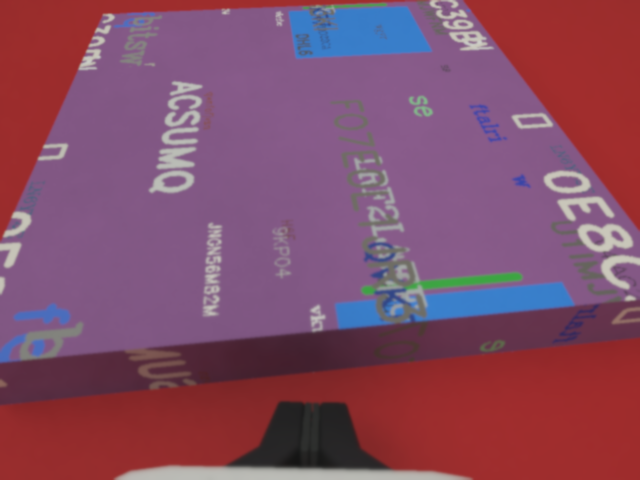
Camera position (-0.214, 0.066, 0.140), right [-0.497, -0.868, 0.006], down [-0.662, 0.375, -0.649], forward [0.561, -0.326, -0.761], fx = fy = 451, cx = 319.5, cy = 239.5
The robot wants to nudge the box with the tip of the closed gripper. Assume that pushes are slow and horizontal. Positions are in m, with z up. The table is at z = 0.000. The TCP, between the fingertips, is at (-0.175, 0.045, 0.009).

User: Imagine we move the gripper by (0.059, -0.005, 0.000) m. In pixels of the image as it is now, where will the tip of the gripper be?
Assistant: (244, 265)

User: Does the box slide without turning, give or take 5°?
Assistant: No.
